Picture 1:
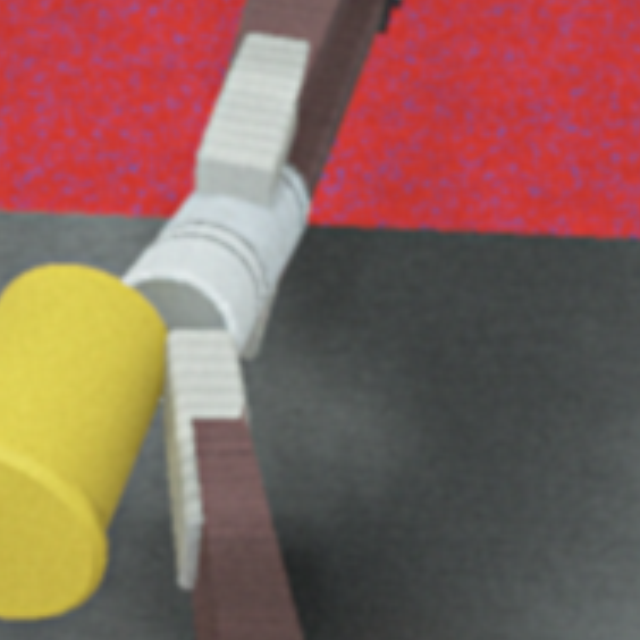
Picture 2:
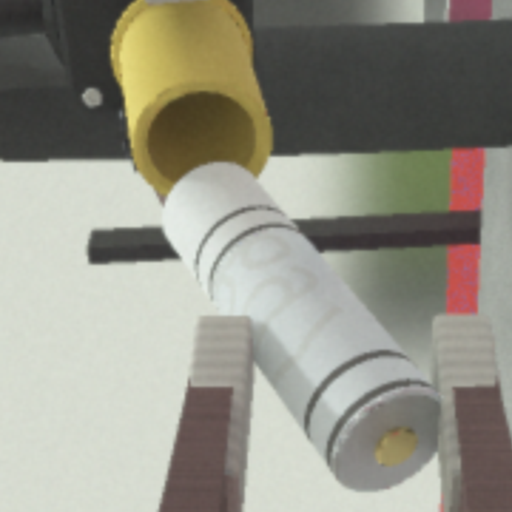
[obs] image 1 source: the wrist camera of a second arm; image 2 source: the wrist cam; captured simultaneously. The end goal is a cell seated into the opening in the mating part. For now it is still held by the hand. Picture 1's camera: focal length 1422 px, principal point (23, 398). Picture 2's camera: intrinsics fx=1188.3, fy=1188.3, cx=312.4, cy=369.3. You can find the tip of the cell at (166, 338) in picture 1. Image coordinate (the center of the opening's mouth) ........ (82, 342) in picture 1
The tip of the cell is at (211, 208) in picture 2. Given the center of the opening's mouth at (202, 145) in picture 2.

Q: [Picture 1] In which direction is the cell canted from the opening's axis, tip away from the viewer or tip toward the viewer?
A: toward
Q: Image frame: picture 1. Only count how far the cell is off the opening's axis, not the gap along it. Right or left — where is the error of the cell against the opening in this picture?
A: Right
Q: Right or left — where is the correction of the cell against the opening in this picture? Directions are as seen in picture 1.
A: Left
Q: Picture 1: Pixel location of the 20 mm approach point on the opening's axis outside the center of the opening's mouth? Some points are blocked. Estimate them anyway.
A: (125, 257)
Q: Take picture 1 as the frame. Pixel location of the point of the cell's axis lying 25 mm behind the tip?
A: (206, 277)
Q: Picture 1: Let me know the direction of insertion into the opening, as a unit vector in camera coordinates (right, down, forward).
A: [-0.33, 0.62, -0.72]
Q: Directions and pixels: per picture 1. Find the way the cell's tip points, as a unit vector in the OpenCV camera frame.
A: [-0.32, 0.39, -0.87]
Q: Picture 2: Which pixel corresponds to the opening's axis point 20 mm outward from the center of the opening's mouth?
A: (217, 208)
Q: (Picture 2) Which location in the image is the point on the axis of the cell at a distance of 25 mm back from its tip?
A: (271, 285)
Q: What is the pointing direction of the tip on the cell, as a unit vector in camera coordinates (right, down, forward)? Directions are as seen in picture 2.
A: [-0.44, -0.58, 0.68]
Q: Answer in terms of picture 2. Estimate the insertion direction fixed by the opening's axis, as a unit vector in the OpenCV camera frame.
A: [-0.18, -0.64, 0.75]
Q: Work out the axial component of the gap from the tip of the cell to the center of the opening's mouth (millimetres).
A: 4.5
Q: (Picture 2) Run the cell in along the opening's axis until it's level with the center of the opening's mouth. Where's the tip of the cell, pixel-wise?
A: (208, 194)
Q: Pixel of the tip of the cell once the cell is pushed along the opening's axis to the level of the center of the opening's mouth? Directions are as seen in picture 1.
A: (157, 359)
